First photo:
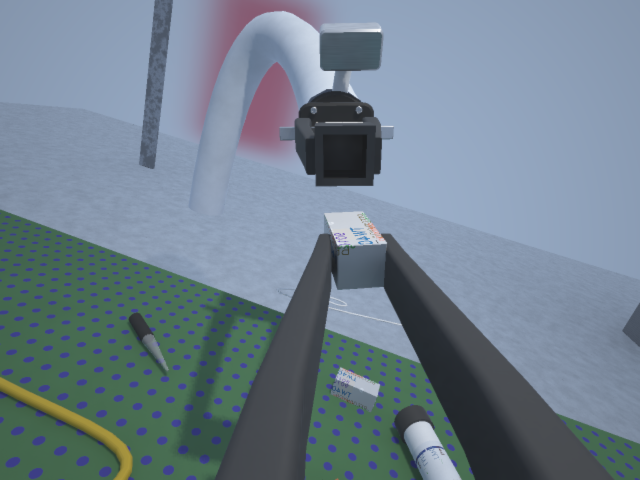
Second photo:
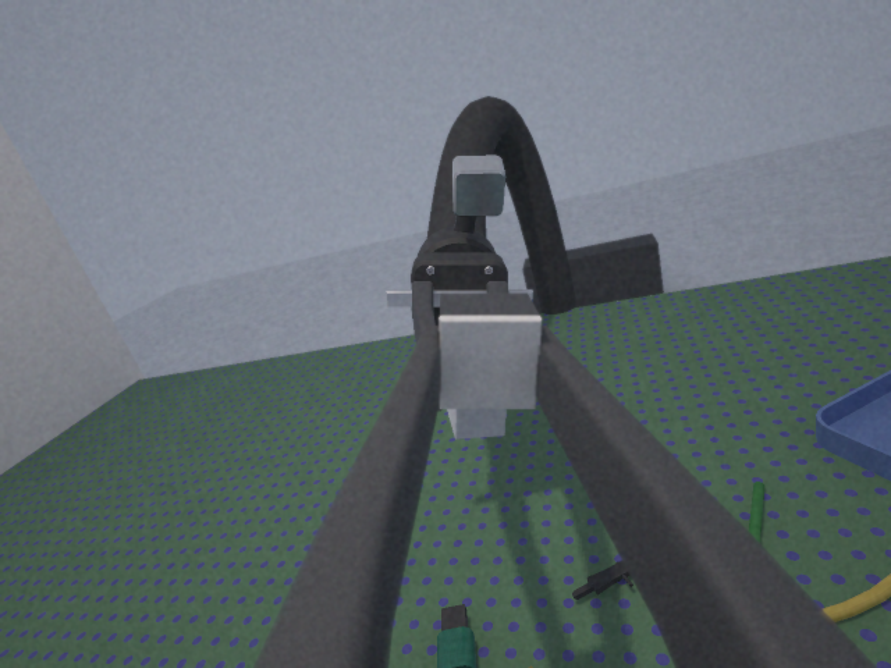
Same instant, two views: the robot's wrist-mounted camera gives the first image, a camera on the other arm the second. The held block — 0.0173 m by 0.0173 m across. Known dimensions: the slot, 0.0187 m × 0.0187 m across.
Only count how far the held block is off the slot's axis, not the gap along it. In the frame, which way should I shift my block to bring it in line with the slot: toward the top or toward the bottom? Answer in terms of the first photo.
top

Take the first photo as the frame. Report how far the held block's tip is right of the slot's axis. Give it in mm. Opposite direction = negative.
-0.2

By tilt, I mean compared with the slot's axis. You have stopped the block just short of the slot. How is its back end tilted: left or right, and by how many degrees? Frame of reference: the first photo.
Right, 7.4°

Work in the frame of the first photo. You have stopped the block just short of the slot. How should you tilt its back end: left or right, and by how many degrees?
Left, 7.4°

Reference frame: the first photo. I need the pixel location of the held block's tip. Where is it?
(343, 230)

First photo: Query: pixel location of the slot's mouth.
(344, 156)

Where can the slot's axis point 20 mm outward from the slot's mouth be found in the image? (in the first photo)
(347, 164)

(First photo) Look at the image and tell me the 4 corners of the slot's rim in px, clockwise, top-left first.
(323, 134), (367, 134), (365, 178), (323, 178)

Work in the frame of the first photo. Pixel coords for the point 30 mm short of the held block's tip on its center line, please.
(357, 257)

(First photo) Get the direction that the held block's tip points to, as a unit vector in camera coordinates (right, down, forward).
[-0.12, -0.37, 0.92]

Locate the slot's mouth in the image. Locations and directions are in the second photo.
(482, 334)

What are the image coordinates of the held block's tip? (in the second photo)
(480, 415)

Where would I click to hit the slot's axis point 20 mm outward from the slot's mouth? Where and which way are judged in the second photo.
(478, 313)

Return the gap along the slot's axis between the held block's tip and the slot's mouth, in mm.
6.0 mm

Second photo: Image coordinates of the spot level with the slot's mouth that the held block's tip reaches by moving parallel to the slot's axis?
(482, 424)

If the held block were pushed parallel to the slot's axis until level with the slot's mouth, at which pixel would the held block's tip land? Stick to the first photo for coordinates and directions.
(342, 226)
